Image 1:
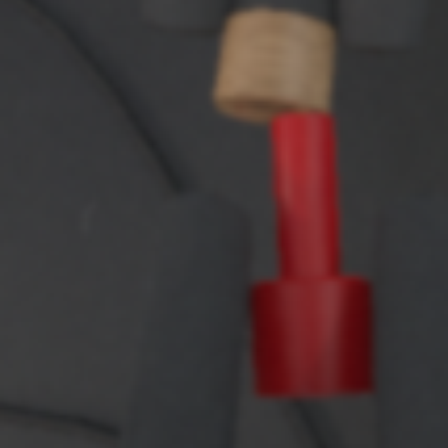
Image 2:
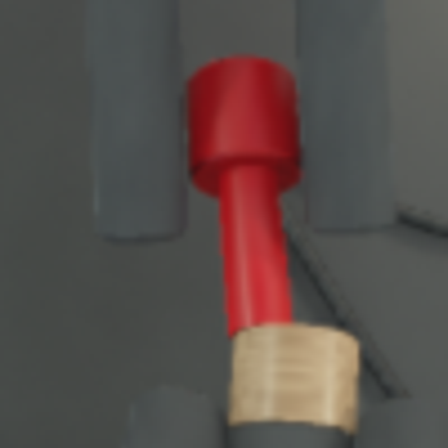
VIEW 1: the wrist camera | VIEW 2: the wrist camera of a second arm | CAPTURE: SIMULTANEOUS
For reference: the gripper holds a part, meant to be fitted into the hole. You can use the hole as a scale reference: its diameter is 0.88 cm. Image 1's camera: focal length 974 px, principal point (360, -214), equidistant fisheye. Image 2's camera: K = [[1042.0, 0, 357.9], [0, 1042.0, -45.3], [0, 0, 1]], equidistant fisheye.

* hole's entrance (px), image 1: (270, 111)
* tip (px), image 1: (302, 119)
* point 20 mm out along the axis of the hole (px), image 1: (251, 260)
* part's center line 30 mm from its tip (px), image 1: (314, 347)
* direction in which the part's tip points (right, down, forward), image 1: [-0.06, -0.83, 0.55]
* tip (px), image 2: (261, 334)
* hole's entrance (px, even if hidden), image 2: (296, 342)
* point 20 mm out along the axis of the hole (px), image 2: (304, 194)
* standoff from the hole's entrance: 0.7 mm
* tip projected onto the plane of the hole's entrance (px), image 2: (261, 340)
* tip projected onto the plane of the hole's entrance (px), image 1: (303, 114)
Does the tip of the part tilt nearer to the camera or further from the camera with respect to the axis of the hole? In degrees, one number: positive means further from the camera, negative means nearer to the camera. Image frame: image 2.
-1
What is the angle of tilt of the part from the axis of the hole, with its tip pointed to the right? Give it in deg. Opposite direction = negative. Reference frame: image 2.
9
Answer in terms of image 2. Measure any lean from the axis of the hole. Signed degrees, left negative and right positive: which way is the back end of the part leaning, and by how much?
-9°
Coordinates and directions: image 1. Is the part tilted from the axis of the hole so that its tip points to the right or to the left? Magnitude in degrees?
left, 9°
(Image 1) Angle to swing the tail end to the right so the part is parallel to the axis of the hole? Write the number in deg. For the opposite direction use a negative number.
-9
